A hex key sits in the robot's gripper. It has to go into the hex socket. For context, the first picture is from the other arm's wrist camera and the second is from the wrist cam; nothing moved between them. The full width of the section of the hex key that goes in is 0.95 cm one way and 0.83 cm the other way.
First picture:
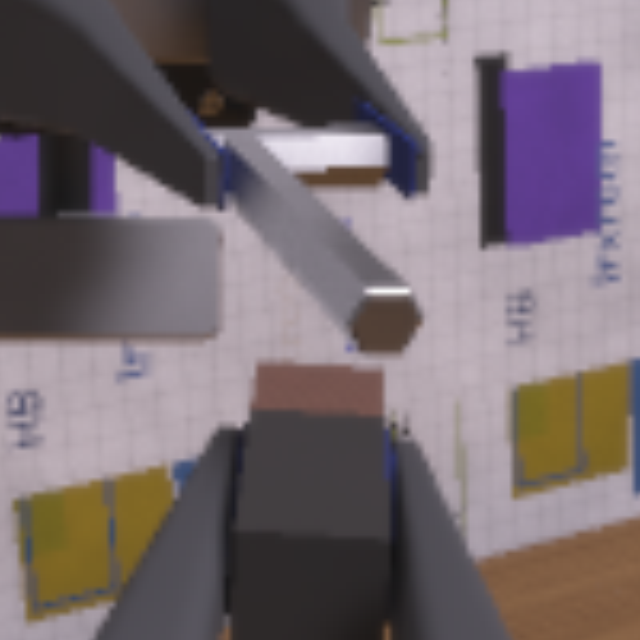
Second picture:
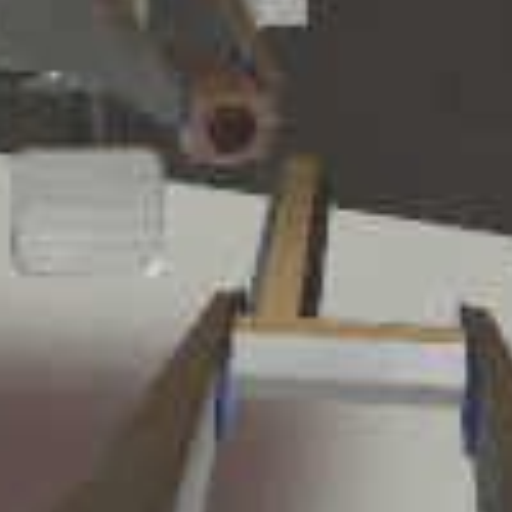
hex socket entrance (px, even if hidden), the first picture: (316, 415)
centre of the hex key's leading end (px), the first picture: (387, 323)
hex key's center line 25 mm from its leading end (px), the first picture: (317, 248)
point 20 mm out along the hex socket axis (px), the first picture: (319, 344)
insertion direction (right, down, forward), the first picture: [-0.08, 0.32, -0.94]
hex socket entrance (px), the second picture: (232, 128)
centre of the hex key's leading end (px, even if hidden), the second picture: (303, 180)
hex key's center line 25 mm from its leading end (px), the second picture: (293, 238)
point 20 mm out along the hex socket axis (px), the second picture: (262, 163)
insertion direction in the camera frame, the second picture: [-0.25, -0.29, 0.92]
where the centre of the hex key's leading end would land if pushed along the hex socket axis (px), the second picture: (273, 147)
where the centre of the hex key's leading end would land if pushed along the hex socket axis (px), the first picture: (391, 386)
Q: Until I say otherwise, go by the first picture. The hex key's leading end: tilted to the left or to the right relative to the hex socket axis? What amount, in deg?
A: 19° right
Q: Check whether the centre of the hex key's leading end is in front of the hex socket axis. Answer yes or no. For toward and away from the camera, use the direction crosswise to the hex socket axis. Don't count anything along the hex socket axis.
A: yes
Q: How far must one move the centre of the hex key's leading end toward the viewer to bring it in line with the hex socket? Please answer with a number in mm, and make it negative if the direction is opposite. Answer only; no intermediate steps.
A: -3.2
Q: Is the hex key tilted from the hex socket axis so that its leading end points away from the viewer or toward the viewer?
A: away
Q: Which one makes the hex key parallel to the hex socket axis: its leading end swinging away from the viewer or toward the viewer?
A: toward
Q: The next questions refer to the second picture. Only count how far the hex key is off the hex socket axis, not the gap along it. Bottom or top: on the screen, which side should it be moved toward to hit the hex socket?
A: top
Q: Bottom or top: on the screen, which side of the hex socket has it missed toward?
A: bottom
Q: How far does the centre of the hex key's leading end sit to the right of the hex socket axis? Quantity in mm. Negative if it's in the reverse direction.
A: 7.3
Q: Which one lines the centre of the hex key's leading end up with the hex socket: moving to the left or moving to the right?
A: left
